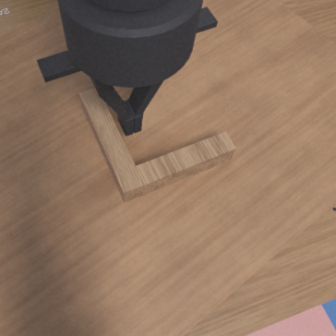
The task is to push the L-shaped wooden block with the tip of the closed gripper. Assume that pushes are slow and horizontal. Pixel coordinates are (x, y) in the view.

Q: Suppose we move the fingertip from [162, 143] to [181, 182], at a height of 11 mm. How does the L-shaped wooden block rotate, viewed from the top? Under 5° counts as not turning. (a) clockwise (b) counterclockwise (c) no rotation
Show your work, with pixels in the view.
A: In the view, it goes mostly down.
The center of mass is at [142, 151].
The push's line passes right of the center of mass.
Pushing down, right of the center of mass, turns it clockwise.
Answer: a
